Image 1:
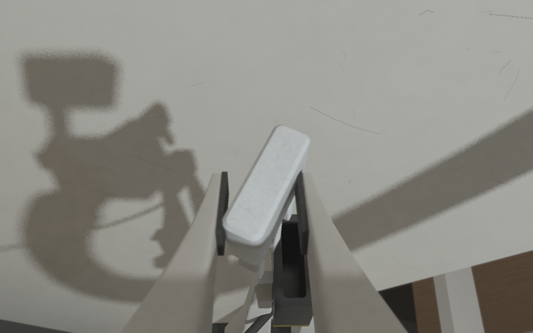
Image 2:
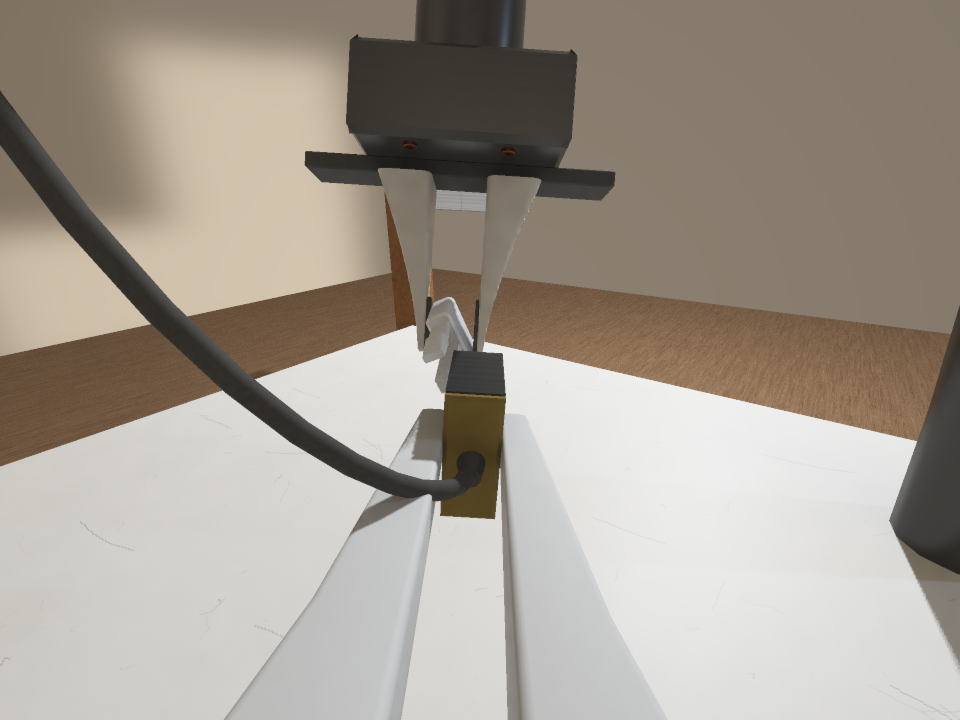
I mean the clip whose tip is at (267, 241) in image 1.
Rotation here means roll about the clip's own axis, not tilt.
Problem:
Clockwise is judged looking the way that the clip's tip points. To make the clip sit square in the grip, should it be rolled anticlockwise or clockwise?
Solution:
anticlockwise
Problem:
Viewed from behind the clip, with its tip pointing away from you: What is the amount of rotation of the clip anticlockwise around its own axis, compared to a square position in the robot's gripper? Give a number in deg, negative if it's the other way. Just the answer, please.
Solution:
-26
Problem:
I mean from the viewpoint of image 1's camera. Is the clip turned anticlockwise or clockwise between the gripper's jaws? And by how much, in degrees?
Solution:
26 deg clockwise
